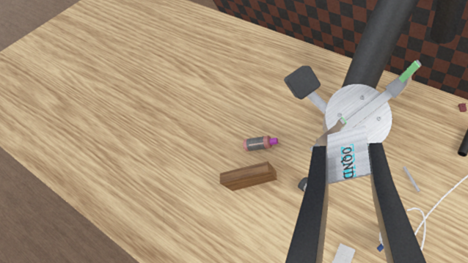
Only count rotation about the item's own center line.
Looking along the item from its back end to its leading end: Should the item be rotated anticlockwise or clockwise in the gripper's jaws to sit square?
clockwise
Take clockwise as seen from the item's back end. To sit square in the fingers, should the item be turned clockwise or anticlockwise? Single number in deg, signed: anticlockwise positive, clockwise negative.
-20
